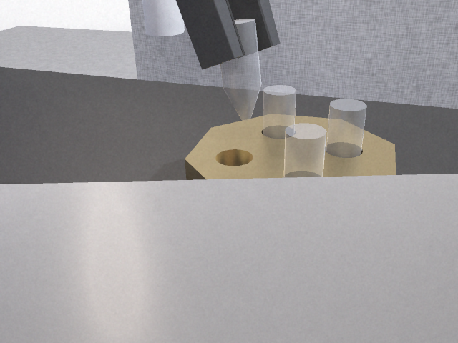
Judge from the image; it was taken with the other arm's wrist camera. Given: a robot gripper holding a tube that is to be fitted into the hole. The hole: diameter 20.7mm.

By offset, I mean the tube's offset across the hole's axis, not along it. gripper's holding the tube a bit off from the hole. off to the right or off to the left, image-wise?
to the right

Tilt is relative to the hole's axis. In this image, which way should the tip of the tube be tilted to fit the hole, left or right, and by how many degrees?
Left, 6 degrees

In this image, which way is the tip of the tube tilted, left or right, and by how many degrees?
Right, 6 degrees

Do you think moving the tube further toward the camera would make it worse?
Yes

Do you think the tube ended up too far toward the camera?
Yes

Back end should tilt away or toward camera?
toward

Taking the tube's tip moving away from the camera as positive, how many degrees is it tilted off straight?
-5°
